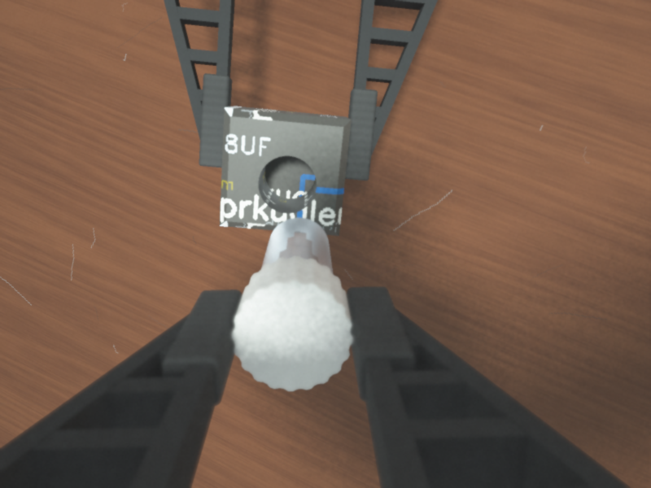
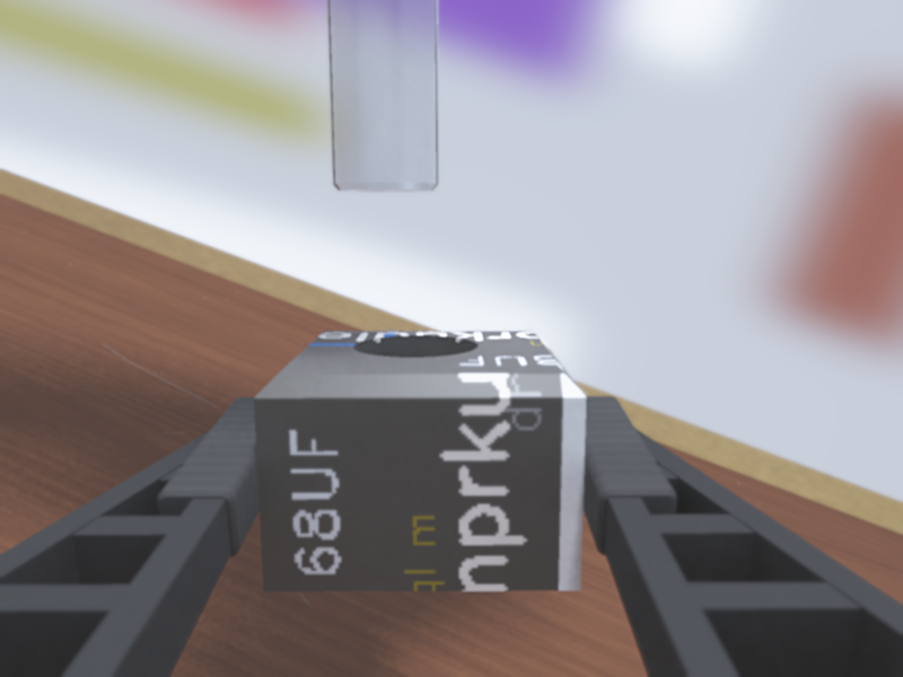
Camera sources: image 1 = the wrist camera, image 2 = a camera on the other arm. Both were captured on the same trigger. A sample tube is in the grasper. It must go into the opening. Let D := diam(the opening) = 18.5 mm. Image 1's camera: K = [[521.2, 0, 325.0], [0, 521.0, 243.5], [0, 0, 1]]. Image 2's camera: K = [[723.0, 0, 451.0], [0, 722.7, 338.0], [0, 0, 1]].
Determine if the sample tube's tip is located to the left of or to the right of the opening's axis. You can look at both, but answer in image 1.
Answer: right
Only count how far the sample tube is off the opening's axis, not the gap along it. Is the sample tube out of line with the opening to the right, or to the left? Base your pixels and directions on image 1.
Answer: right
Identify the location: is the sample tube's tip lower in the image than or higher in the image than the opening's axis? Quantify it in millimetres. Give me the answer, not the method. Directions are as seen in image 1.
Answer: 14 mm lower
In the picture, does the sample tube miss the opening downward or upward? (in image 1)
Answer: It misses downward in the picture.
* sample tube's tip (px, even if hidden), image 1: (298, 246)
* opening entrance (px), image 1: (287, 185)
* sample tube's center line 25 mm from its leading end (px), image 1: (296, 275)
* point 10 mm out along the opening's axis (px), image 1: (286, 190)
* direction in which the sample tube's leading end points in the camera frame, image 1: [-0.03, -0.27, 0.96]
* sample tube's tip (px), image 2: (386, 190)
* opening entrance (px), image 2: (416, 345)
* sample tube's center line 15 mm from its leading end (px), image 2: (384, 93)
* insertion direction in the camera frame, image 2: [0.00, 0.99, 0.17]
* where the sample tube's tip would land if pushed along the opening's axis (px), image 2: (388, 331)
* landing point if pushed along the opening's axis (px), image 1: (300, 226)
